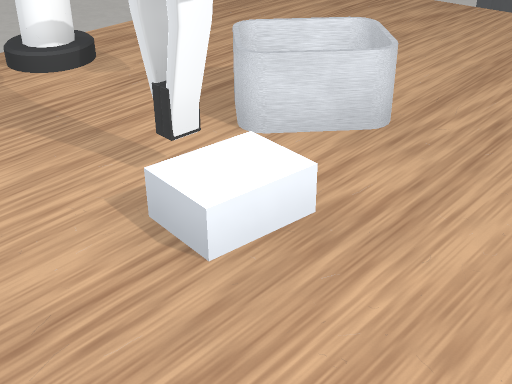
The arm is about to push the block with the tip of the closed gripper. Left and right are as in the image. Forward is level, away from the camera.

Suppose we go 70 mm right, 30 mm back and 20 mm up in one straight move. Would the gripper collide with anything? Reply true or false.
false
